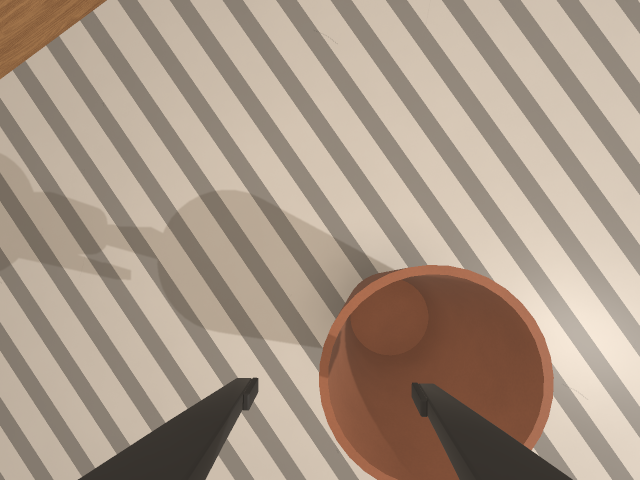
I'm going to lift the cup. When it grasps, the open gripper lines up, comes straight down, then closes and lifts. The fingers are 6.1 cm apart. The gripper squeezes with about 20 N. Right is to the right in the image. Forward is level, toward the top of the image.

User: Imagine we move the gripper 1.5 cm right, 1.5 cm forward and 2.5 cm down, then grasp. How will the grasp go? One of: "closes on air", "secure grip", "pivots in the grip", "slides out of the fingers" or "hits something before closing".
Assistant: secure grip

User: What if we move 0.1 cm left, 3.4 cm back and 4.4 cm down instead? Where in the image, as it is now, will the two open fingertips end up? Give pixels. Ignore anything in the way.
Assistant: (275, 414) and (391, 419)

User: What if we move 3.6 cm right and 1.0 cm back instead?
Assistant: (347, 410) and (504, 415)

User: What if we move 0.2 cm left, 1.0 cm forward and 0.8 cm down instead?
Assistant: (258, 353) and (403, 357)

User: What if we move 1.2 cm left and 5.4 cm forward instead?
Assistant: (229, 250) and (381, 252)

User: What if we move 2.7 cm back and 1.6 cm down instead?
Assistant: (266, 430) and (403, 435)

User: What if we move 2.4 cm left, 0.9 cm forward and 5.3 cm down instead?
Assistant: (236, 329) and (345, 332)

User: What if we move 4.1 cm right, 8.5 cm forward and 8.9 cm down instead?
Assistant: (350, 200) and (445, 200)
